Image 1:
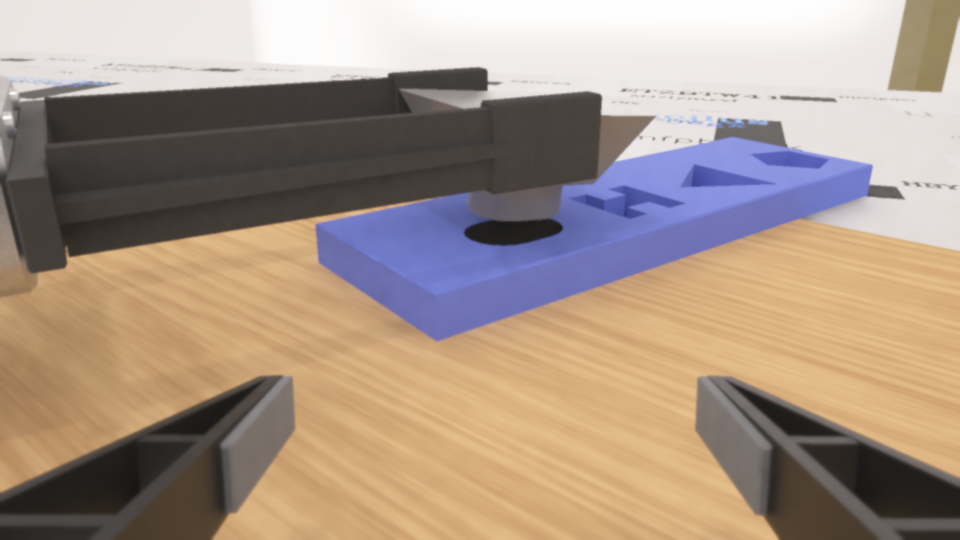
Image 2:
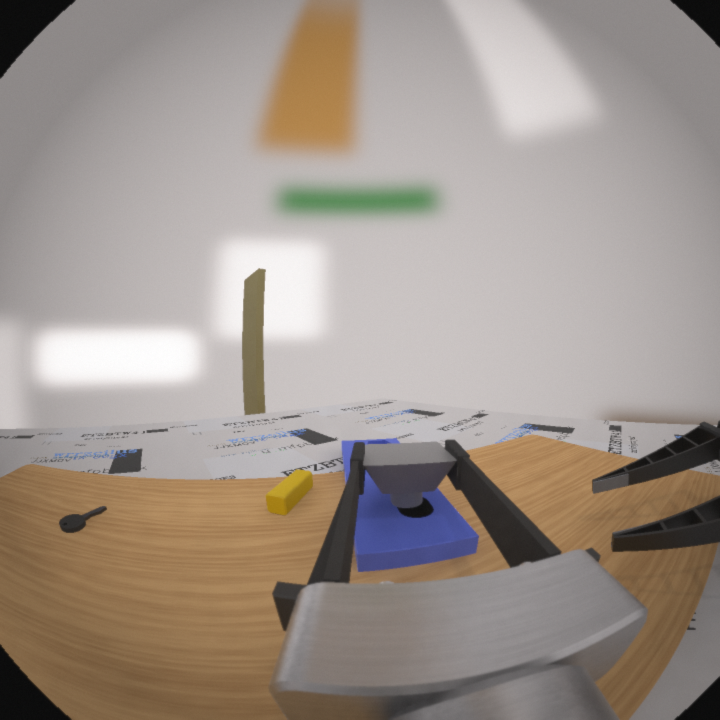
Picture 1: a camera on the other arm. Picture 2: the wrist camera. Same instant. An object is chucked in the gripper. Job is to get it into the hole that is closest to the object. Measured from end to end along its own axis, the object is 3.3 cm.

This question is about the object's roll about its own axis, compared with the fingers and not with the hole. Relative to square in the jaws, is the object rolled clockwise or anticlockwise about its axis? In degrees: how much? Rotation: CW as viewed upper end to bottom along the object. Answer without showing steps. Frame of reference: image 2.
0.0°
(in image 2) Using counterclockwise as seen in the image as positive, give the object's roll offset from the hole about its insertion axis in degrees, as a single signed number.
-8.2
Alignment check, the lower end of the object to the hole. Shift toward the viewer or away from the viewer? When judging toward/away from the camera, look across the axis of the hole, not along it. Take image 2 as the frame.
toward
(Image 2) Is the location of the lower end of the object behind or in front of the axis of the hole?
behind
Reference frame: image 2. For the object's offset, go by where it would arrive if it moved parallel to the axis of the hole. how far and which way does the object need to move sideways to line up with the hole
5.6 mm right
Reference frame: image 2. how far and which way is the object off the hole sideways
5.6 mm left
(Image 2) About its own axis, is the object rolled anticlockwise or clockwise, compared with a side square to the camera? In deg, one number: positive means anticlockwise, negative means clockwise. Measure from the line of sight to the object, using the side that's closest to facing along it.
5.8
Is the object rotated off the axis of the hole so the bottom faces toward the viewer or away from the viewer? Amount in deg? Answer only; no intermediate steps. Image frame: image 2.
5.2° toward
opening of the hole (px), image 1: (513, 229)
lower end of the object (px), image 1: (513, 211)
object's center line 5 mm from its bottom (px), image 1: (515, 195)
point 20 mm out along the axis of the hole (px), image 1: (515, 163)
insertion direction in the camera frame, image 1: [0.00, 0.93, 0.38]
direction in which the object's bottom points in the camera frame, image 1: [-0.08, 0.94, 0.32]
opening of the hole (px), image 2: (414, 505)
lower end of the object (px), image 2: (405, 499)
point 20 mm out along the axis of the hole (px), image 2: (415, 478)
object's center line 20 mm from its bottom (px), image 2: (405, 471)
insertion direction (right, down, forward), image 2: [0.01, 1.00, 0.01]
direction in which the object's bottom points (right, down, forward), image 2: [0.03, 1.00, -0.08]
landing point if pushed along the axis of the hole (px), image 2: (405, 504)
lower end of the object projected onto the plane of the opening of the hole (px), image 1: (513, 223)
